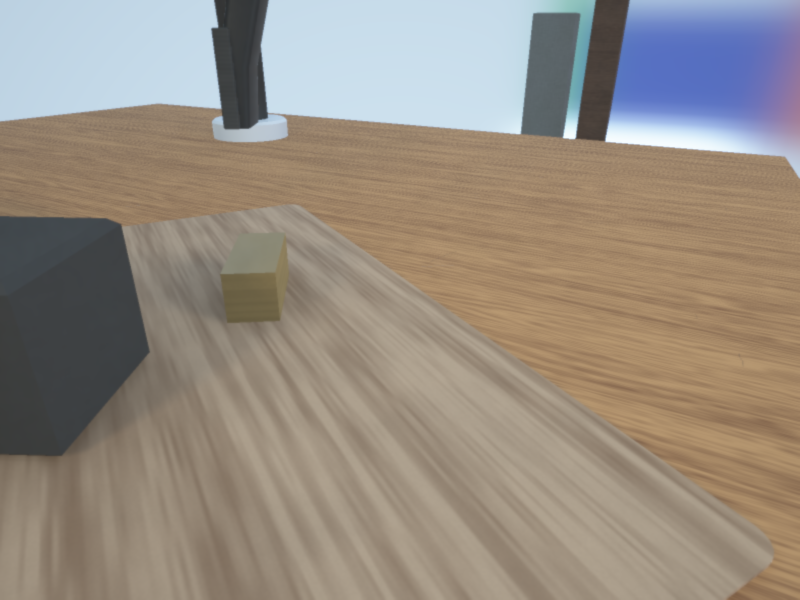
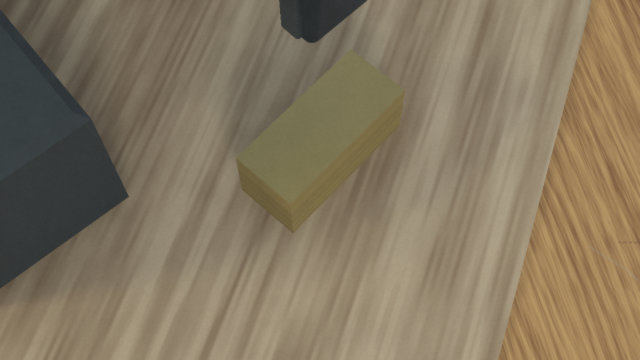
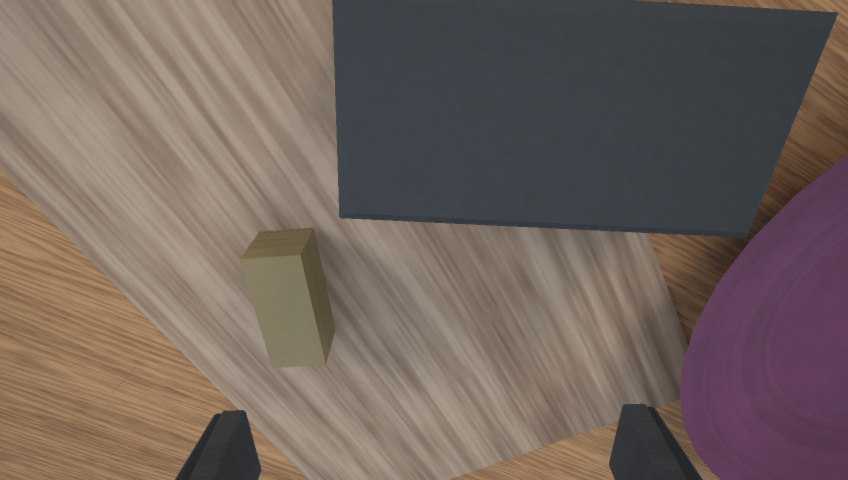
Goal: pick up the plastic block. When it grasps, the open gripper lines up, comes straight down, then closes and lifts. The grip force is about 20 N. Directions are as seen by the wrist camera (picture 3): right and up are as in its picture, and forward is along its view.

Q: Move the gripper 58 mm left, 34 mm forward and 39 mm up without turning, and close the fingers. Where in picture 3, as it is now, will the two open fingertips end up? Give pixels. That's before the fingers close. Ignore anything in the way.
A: (125, 291) and (410, 285)

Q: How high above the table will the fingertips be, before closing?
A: 30 mm

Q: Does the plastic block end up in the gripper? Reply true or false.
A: false

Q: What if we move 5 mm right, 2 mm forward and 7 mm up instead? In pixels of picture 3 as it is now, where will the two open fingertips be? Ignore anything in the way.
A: (274, 414) and (630, 408)
